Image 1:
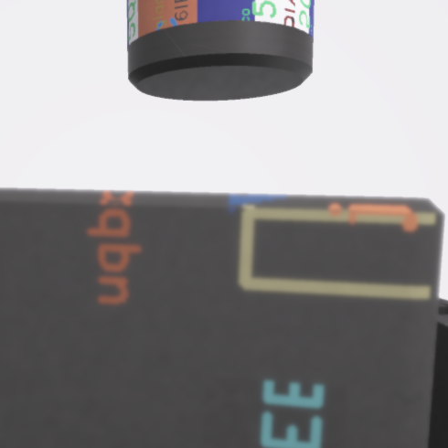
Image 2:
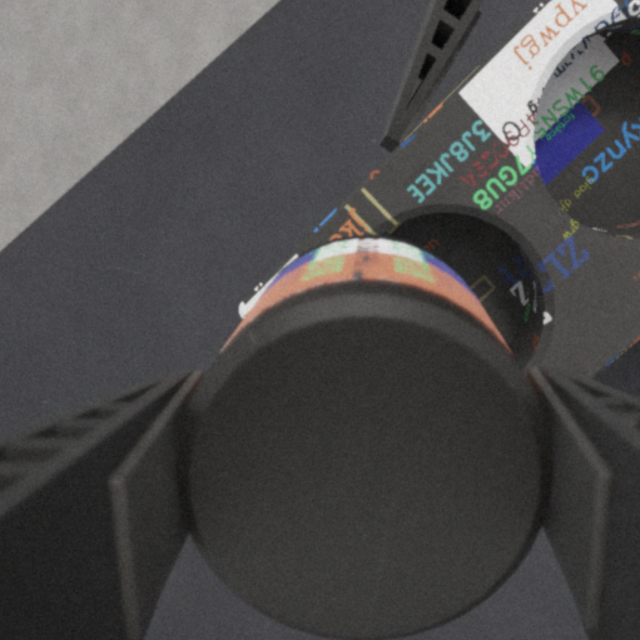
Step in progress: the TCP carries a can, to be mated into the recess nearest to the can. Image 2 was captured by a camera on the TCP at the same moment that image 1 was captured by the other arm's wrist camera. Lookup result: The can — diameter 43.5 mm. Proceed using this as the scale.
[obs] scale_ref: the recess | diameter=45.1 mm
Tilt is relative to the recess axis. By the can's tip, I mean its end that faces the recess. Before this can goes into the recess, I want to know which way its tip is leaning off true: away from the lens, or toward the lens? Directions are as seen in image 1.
Away from the lens
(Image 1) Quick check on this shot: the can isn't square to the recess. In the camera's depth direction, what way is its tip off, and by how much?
Away from the camera, 1.7°
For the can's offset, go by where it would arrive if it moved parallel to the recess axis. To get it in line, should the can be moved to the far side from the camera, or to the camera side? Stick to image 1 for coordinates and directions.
To the camera side, 9.4 mm.
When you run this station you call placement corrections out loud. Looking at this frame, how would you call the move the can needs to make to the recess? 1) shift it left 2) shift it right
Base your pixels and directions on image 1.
1
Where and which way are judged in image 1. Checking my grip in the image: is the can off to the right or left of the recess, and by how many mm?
Right, 11.6 mm
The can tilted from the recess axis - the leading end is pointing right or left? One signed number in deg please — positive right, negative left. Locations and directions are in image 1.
+2.3
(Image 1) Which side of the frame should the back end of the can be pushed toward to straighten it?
Right
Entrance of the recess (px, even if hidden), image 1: x=163, y=210
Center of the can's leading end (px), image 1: x=218, y=86
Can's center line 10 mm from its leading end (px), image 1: x=218, y=42
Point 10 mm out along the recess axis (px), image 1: x=165, y=166
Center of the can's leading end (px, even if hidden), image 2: x=369, y=351
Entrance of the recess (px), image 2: x=444, y=315
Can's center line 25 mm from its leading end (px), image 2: x=368, y=396
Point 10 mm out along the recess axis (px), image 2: x=446, y=326
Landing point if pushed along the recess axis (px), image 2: x=376, y=314
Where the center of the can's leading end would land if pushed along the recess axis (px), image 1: x=212, y=212
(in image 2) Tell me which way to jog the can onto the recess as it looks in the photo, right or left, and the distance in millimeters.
Right, 14.9 millimeters
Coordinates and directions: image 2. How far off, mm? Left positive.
14.9 mm
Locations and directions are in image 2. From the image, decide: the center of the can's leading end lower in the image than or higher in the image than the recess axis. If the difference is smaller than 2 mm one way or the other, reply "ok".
ok
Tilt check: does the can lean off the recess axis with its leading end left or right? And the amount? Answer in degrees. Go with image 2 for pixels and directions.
2.9 deg left
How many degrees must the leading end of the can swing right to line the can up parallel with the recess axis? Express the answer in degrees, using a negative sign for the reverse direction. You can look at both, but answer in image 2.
+2.9
